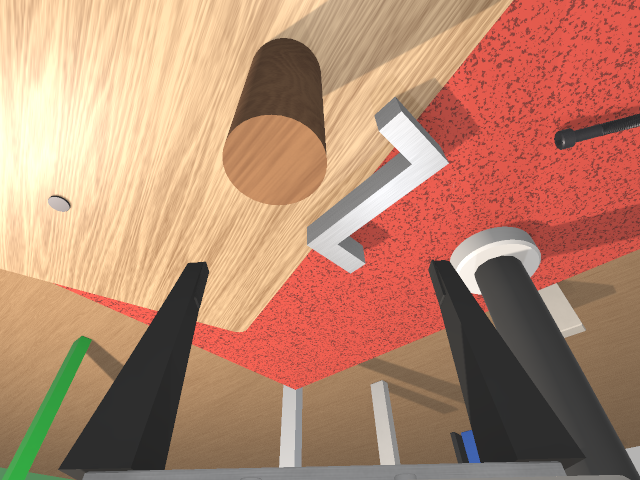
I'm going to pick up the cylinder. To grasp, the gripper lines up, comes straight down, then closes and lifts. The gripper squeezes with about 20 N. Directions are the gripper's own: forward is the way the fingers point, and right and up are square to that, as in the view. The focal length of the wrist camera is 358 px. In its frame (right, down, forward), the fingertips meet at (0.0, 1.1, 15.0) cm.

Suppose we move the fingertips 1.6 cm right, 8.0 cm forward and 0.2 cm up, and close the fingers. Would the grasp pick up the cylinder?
No

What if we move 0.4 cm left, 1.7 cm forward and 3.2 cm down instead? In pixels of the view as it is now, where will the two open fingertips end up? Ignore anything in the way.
(220, 282) and (400, 281)

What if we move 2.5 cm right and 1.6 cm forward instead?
(270, 239) and (475, 238)

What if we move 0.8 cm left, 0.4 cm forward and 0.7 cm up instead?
(186, 247) and (411, 246)

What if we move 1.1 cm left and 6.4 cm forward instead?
(212, 178) and (382, 177)
